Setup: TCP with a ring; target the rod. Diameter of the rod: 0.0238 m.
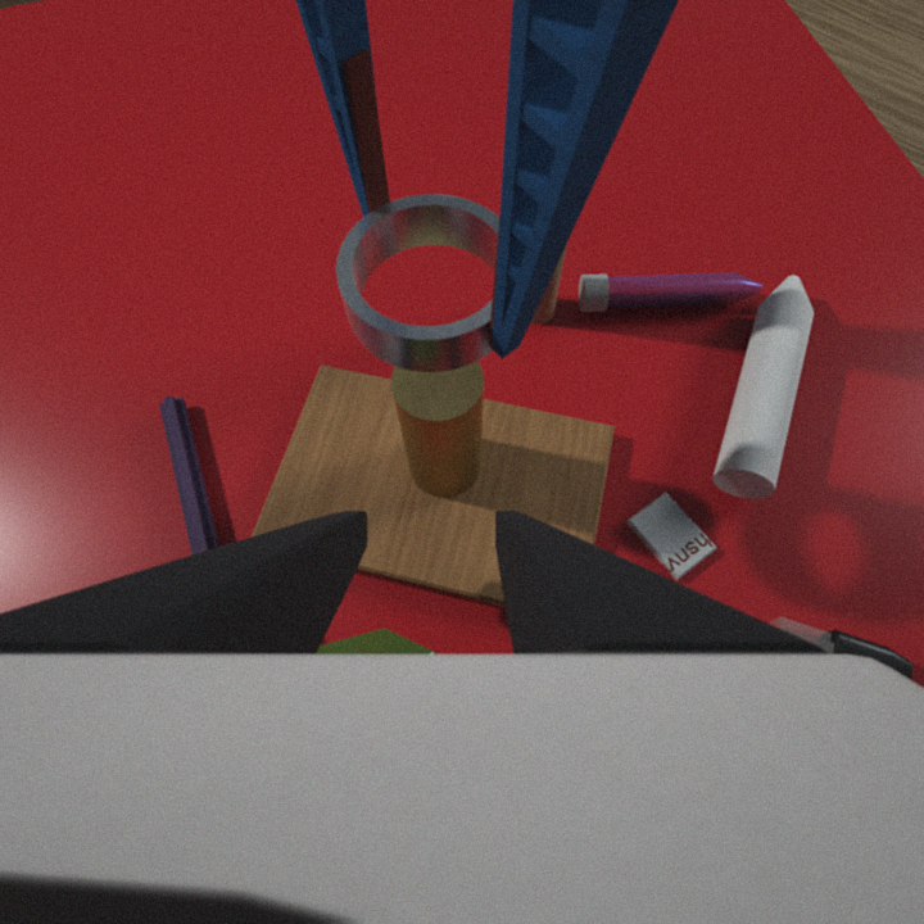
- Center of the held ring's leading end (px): [432, 299]
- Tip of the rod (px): [437, 379]
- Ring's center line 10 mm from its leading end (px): [429, 268]
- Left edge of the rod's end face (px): [391, 383]
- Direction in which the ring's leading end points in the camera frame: [0.01, 0.41, 0.91]
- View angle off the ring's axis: 39 degrees
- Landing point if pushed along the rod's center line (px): [438, 367]
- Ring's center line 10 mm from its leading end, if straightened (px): [429, 268]
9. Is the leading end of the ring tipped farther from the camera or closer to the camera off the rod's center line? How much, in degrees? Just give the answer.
0 degrees
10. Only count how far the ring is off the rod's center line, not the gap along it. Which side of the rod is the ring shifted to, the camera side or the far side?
The far side, 4 mm.
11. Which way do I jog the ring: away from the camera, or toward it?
toward
